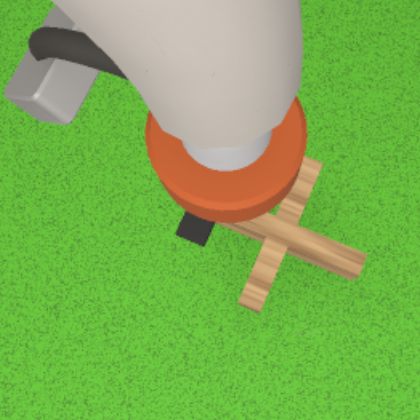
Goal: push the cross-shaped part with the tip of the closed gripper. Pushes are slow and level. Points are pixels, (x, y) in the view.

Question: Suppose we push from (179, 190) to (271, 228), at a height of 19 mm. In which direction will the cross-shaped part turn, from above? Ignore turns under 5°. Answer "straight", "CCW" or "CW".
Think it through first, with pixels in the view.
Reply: In the view, it goes mostly right.
The center of mass is at (280, 234).
The push's line passes through the center of mass.
Pushing right, through the center of mass, slides it with almost no turn.
Answer: straight
